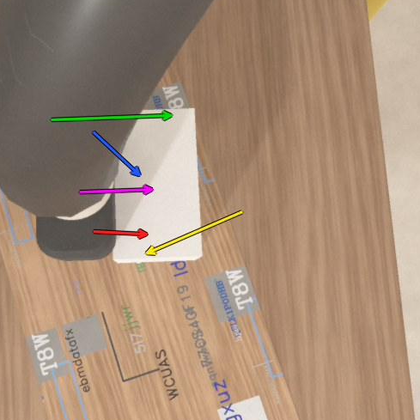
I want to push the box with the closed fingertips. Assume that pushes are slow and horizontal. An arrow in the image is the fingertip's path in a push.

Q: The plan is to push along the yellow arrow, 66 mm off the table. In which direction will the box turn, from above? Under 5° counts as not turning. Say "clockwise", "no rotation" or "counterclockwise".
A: clockwise
